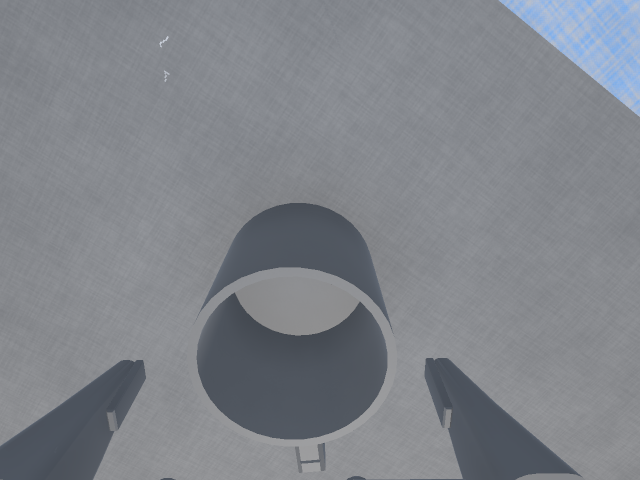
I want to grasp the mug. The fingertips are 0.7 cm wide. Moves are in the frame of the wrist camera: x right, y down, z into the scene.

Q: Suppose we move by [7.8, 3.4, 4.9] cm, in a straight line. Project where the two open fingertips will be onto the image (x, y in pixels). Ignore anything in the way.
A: [375, 419] and [585, 417]

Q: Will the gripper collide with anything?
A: Yes

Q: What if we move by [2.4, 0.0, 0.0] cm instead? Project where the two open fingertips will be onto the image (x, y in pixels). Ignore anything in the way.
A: [221, 368] and [500, 366]
